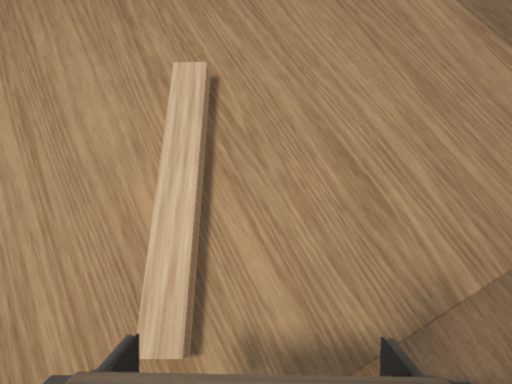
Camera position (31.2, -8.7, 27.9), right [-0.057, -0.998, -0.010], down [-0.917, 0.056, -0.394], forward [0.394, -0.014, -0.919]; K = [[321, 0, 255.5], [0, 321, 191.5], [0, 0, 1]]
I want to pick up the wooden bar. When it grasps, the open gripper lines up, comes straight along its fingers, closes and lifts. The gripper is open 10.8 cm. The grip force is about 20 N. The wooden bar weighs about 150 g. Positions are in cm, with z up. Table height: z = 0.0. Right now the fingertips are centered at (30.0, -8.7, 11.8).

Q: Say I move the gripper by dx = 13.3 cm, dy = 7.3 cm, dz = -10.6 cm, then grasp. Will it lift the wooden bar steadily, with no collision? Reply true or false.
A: true

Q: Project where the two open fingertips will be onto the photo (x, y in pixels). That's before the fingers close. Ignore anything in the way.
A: (111, 189) and (229, 190)

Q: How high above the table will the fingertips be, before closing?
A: 1.2 cm

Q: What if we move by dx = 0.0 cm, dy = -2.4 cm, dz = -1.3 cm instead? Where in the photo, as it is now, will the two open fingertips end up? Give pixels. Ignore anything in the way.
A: (198, 349) and (419, 353)

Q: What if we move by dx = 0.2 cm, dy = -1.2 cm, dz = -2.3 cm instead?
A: (178, 345) and (386, 348)

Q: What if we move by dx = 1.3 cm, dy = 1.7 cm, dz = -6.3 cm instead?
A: (147, 327) and (315, 329)

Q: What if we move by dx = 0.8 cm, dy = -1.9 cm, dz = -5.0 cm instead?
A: (200, 332) and (379, 335)

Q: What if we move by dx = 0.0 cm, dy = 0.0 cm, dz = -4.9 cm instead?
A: (168, 348) and (351, 351)

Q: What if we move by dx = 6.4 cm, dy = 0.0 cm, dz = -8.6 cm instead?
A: (184, 254) and (323, 255)
